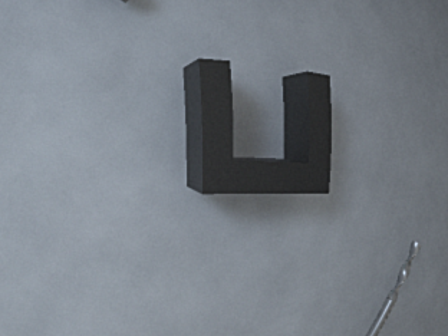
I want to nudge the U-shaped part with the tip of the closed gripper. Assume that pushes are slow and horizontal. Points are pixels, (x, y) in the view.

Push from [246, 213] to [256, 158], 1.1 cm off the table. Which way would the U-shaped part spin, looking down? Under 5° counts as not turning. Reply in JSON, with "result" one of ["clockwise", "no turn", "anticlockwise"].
{"result": "no turn"}
